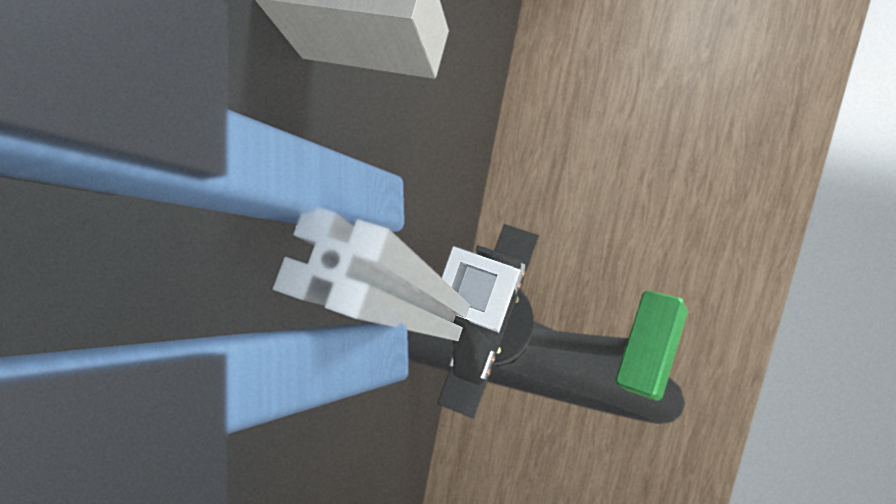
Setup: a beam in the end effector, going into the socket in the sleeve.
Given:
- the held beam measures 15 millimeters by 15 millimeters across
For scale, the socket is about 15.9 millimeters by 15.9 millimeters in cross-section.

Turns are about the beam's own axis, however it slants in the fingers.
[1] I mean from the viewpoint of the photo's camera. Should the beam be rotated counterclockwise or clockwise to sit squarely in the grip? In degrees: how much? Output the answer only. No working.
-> counterclockwise, 20°
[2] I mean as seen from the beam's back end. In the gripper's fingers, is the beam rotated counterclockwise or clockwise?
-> clockwise
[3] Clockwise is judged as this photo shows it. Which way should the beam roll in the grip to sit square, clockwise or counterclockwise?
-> counterclockwise
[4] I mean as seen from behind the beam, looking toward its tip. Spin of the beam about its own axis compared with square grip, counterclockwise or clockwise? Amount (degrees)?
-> clockwise, 20°
